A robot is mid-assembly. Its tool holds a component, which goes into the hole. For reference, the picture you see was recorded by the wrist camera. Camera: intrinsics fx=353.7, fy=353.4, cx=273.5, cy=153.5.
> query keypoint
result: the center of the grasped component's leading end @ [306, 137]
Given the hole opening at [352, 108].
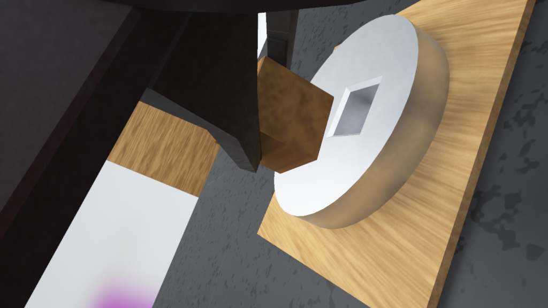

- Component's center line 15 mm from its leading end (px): [268, 117]
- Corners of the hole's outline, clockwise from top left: [347, 90], [378, 80], [358, 130], [329, 133]
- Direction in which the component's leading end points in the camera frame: [0.85, 0.42, 0.33]
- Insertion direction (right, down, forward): [0.85, 0.42, 0.33]
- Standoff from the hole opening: 28.4 mm
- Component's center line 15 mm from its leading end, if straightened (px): [268, 117]
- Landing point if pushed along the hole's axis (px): [371, 171]
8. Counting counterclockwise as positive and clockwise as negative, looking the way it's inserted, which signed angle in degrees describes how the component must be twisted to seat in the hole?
-14°
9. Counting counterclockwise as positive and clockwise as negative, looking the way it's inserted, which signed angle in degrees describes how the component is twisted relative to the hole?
14°
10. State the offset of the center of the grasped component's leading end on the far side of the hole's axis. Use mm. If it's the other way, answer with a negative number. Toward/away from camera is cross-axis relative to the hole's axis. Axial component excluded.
-38.3
